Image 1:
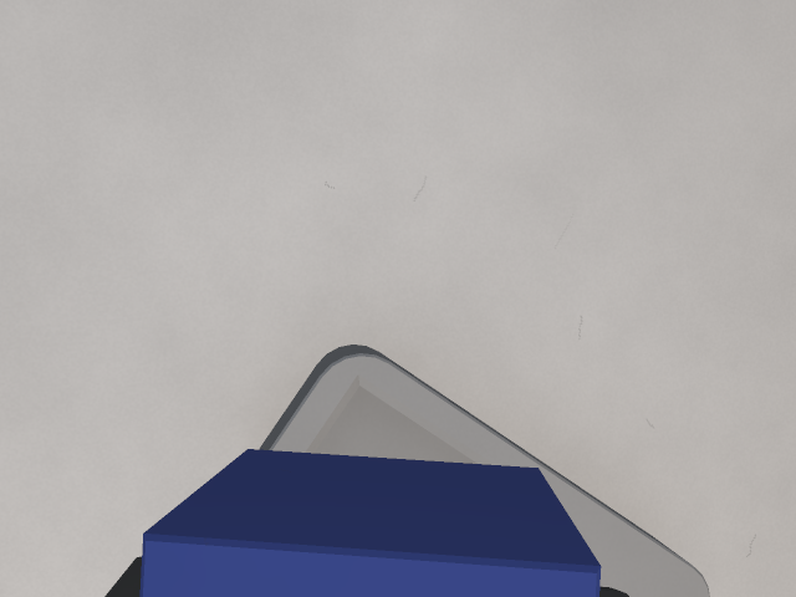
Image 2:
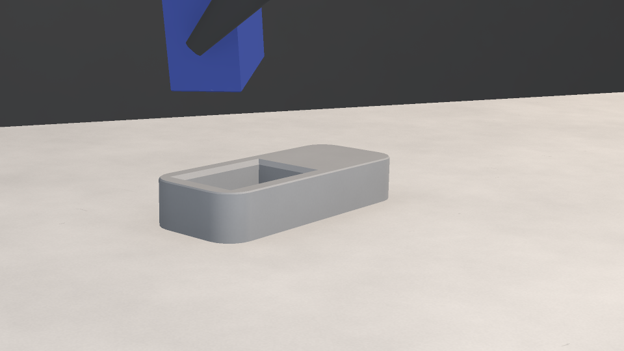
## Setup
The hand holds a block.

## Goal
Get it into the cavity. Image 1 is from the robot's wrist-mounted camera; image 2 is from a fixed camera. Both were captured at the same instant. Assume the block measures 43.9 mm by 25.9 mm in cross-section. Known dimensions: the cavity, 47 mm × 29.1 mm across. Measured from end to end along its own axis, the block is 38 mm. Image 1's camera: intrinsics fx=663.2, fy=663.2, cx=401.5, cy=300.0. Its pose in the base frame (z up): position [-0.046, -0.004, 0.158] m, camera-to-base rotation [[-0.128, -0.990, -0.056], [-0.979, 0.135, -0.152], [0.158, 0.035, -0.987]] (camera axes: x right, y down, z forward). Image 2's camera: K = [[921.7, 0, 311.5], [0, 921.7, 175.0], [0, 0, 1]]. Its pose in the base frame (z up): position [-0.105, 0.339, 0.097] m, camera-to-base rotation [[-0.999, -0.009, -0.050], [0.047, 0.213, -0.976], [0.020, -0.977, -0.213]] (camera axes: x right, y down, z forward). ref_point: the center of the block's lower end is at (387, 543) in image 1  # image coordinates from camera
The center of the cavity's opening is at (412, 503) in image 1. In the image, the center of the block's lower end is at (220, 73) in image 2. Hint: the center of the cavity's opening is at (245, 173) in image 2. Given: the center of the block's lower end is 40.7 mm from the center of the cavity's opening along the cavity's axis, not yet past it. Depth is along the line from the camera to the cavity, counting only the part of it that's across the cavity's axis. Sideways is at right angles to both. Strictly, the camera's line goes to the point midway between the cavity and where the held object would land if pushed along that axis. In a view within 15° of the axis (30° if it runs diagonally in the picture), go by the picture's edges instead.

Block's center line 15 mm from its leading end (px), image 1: (379, 585)
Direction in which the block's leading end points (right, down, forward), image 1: [0.04, 0.00, 1.00]
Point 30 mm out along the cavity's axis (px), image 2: (246, 98)
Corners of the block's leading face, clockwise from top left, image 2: (202, 57), (262, 57), (240, 92), (172, 91)
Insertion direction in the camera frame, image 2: [-0.02, 0.98, 0.21]
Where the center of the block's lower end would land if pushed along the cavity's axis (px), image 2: (220, 178)
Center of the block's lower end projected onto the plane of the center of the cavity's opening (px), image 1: (361, 466)

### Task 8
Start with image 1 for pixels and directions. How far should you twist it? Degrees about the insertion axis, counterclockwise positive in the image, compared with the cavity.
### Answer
-31.4

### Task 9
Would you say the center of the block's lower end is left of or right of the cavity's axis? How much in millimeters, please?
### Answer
Left, 6.9 mm

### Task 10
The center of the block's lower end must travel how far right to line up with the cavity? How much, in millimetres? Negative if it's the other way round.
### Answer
6.9

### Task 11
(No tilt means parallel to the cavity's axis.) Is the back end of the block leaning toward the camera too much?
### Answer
Yes

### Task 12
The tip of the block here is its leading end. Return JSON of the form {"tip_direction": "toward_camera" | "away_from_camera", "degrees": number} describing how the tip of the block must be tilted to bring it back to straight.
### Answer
{"tip_direction": "toward_camera", "degrees": 6.5}

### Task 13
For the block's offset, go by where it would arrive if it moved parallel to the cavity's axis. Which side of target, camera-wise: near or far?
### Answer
Near.

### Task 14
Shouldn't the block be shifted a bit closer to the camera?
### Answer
No

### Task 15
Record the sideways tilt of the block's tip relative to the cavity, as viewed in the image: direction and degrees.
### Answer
Right, 9.9°

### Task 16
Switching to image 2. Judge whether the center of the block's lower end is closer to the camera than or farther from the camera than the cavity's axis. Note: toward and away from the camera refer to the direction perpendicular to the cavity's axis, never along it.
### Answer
Closer

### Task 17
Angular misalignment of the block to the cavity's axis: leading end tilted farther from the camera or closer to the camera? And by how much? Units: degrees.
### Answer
Farther, 11.1°

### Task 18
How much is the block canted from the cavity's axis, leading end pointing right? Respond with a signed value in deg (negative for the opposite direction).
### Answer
3.9
